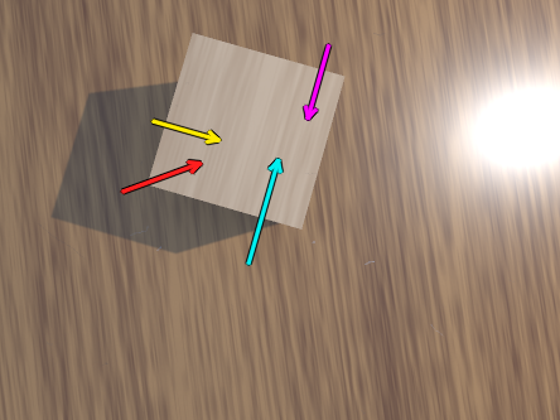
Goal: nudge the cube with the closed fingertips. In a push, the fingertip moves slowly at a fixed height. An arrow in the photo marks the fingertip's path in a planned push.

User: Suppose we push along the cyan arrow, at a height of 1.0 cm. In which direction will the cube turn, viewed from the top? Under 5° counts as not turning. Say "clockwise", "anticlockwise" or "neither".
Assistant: anticlockwise
